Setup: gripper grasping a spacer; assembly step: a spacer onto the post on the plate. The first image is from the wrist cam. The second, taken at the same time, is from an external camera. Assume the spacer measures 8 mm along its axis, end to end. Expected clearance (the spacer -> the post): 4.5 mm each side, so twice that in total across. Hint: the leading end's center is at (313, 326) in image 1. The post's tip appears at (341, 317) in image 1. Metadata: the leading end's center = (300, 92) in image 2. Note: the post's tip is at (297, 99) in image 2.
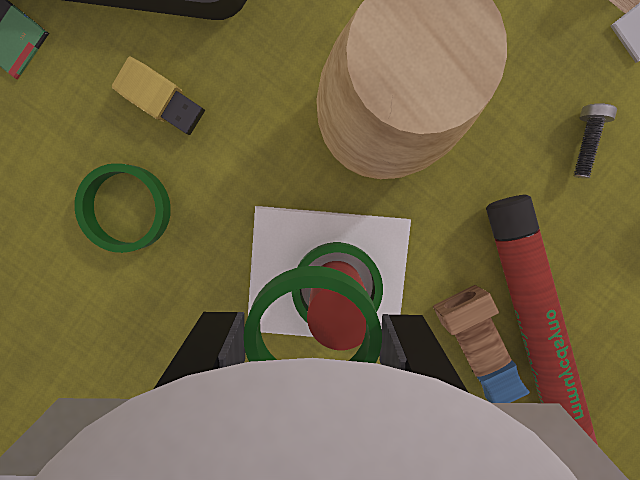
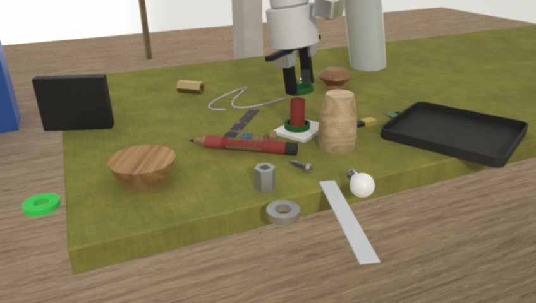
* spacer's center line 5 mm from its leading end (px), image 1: (313, 335)
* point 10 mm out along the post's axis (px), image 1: (342, 329)
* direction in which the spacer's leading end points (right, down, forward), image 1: [-0.01, -0.25, 0.97]
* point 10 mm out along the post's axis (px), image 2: (297, 92)
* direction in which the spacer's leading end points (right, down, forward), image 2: [0.15, 0.92, 0.37]
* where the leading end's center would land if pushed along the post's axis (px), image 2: (300, 98)
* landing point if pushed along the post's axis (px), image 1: (314, 316)
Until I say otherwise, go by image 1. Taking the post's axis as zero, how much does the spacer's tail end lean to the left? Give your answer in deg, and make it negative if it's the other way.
-1
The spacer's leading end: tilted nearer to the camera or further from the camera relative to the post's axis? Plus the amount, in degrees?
nearer, 9°
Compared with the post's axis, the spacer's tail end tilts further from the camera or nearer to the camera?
further
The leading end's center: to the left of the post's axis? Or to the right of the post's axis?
left
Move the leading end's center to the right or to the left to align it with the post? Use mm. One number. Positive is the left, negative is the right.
-8.0
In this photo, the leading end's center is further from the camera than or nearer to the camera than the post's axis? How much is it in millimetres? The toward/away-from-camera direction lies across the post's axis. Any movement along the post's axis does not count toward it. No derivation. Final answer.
nearer, 0.5 mm
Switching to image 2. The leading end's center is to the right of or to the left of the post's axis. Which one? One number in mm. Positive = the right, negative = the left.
3.9
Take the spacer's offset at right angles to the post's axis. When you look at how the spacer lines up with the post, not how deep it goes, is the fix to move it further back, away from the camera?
No
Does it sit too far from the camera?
Yes.
